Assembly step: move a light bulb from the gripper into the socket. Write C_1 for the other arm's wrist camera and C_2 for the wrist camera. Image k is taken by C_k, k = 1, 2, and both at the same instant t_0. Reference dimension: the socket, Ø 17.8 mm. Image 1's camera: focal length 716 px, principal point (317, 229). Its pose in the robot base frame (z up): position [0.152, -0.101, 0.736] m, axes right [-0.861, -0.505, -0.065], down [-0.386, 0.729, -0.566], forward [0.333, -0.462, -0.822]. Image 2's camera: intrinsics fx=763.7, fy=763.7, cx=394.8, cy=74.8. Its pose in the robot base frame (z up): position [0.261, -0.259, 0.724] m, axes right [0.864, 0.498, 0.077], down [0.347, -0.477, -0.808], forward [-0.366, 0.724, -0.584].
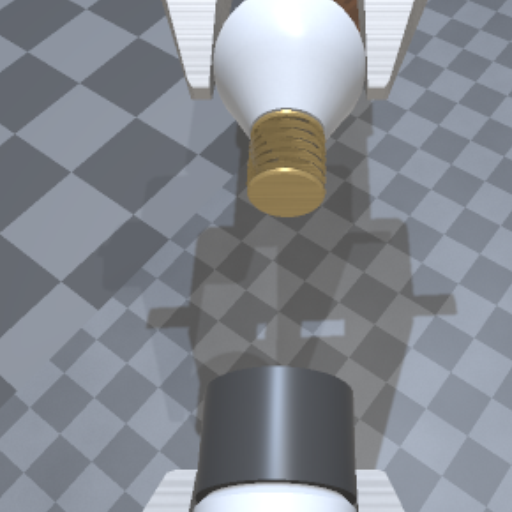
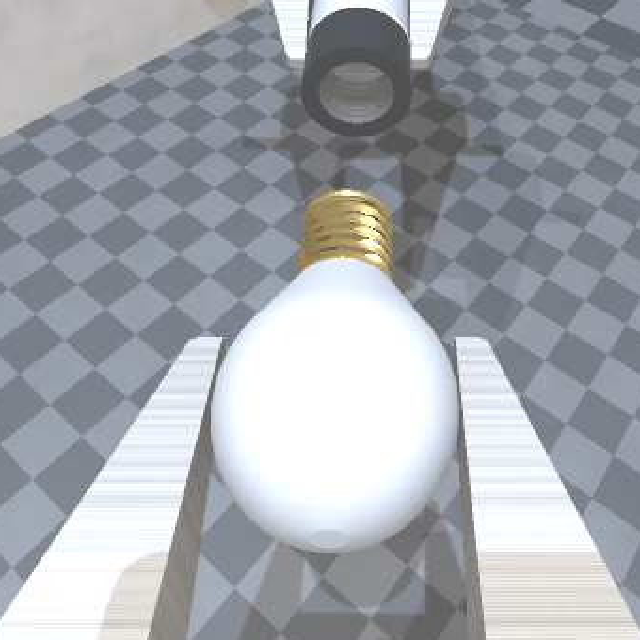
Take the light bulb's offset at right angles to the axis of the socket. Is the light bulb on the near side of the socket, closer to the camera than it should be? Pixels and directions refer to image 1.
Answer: Yes

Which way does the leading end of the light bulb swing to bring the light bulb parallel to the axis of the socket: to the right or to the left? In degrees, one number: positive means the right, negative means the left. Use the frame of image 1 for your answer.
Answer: 0
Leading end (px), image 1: (285, 196)
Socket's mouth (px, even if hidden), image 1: (279, 395)
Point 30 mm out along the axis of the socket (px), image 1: (283, 252)
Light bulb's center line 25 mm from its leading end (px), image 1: (288, 107)
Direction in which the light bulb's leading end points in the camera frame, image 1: [0.00, 0.83, -0.56]
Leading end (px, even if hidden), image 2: (347, 219)
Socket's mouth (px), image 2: (356, 93)
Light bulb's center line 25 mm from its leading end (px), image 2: (341, 331)
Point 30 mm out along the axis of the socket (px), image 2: (351, 181)
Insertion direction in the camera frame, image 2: [-0.01, -0.58, 0.82]
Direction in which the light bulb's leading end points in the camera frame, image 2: [-0.01, -0.58, 0.82]
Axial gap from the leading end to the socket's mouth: 42.6 mm
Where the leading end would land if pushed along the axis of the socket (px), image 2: (355, 86)
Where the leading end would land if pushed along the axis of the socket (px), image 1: (279, 391)
